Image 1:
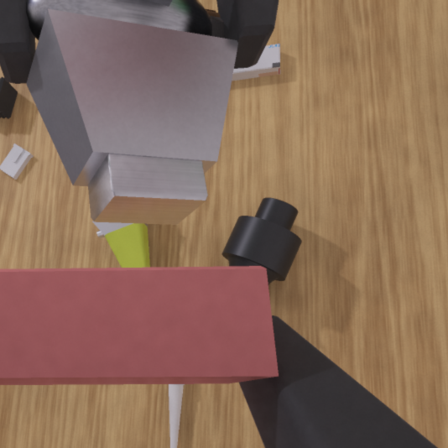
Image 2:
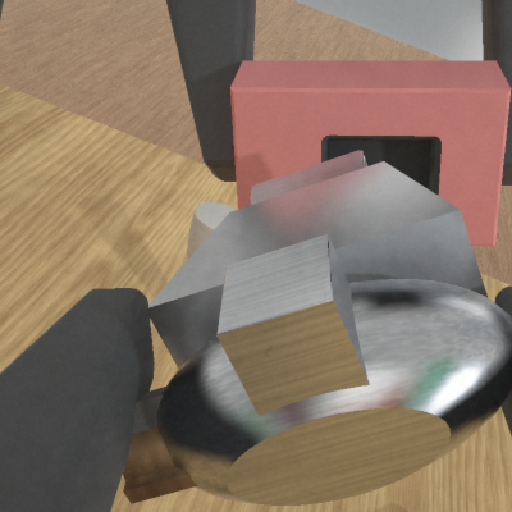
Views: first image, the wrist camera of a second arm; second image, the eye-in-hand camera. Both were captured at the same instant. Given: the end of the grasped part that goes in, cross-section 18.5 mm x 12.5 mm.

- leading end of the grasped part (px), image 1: (148, 211)
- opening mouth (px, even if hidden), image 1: (94, 289)
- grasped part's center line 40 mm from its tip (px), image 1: (125, 36)
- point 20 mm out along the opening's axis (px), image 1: (93, 187)
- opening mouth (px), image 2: (380, 174)
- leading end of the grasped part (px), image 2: (319, 198)
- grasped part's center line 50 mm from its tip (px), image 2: (334, 436)
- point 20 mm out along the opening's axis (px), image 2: (383, 231)
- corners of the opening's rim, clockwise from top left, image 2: (326, 140), (436, 141), (432, 207), (327, 205)
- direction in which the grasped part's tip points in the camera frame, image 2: [-0.01, -0.44, 0.90]
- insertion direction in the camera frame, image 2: [0.08, -0.42, 0.90]
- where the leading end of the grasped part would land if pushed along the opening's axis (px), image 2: (323, 161)
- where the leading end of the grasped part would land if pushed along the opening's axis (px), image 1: (151, 286)
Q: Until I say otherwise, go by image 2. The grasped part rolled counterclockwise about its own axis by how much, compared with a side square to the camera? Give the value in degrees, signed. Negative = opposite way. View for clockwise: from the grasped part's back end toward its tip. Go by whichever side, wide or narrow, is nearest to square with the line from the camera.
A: 16.3
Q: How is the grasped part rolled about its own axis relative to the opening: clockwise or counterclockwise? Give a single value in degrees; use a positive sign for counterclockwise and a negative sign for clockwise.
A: 19.0
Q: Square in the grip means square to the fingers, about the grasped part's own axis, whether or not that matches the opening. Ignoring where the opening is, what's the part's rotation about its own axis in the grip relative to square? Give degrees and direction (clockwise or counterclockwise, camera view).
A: 19.1° counterclockwise
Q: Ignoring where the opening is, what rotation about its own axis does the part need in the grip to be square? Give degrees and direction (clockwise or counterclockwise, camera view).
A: 19.1° clockwise
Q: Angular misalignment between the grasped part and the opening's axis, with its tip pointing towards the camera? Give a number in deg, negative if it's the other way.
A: 0.9
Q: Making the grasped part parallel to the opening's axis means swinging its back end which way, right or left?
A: left
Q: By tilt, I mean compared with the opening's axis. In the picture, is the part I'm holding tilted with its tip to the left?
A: Yes
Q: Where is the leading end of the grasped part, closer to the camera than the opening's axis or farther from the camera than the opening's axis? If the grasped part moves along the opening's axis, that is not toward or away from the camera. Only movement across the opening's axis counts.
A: closer
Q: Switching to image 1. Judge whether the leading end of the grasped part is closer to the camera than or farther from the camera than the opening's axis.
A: closer
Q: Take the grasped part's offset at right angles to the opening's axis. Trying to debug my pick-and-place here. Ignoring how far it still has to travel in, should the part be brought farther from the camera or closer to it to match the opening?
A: Farther
